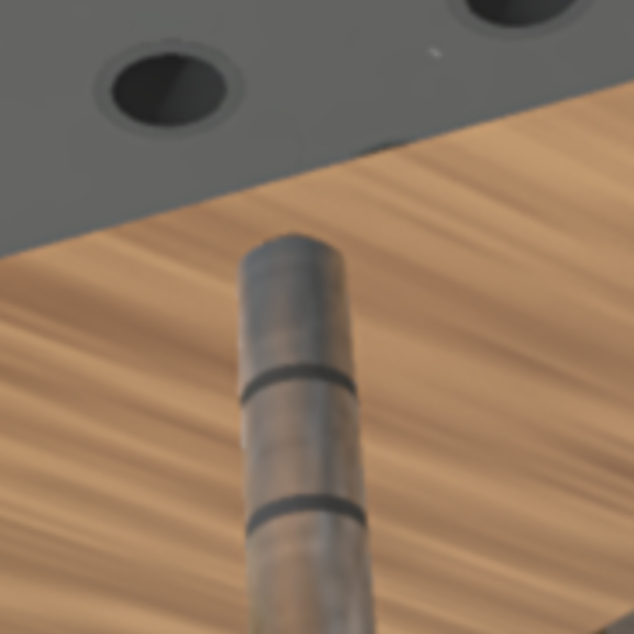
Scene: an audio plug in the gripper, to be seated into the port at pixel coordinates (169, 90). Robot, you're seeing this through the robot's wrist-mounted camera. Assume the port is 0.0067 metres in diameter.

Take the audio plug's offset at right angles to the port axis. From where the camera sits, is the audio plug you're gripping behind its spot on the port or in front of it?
Behind
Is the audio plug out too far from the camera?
Yes
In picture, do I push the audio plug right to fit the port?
No
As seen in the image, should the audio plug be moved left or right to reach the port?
Left
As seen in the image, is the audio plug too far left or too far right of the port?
Too far right
